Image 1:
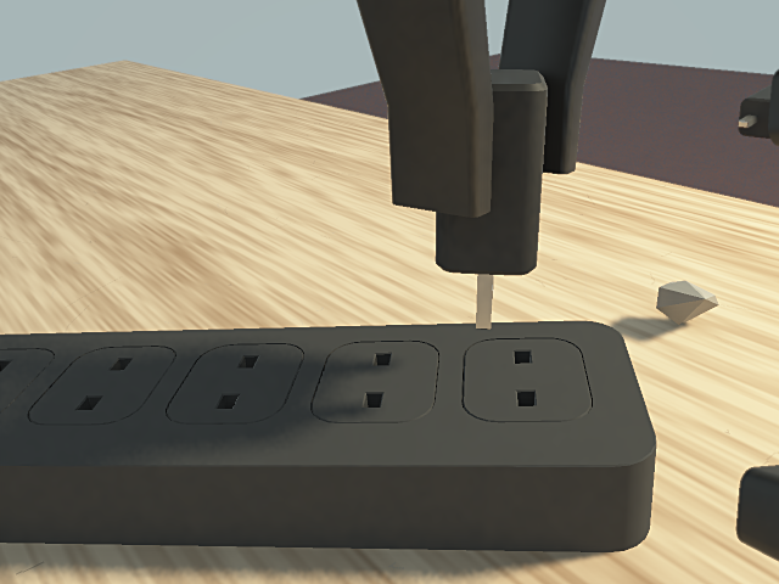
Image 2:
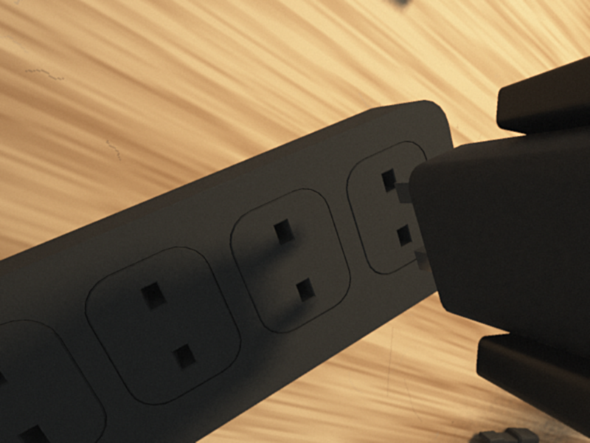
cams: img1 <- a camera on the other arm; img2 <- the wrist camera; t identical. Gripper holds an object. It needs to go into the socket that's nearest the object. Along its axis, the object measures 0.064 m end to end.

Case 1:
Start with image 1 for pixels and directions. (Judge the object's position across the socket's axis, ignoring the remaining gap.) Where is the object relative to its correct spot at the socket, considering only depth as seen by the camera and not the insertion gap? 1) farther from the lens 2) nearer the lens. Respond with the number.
1
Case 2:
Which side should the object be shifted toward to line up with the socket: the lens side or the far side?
the lens side
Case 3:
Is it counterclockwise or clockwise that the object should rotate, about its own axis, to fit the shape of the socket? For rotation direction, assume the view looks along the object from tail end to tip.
counterclockwise
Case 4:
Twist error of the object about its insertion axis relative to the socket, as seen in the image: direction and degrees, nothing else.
clockwise 2°
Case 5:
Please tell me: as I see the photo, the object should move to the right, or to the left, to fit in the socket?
To the right
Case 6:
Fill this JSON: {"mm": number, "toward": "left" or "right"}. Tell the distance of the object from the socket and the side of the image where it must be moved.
{"mm": 11, "toward": "right"}
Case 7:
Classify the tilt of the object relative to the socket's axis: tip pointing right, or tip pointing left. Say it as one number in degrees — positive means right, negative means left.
-4
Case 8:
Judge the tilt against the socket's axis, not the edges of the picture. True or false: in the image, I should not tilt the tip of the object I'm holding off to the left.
True
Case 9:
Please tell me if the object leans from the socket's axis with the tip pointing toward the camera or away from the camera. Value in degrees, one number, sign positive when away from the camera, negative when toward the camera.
-5
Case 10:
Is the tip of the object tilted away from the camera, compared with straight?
No
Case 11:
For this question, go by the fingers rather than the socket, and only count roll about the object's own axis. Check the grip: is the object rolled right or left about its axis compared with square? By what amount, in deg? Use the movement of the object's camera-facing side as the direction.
right, 26°
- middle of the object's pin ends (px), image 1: [485, 310]
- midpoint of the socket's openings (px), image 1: [524, 376]
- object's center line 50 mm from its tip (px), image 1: [491, 132]
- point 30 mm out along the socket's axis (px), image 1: [523, 283]
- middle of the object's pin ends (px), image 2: [410, 224]
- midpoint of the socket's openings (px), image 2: [397, 209]
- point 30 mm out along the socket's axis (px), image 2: [461, 223]
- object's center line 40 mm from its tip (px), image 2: [538, 236]
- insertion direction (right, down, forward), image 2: [-0.40, -0.17, 0.90]
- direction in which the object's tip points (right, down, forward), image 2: [-0.43, -0.05, 0.90]
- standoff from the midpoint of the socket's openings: 2.1 cm
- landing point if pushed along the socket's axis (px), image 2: [371, 214]
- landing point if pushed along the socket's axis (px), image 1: [487, 371]
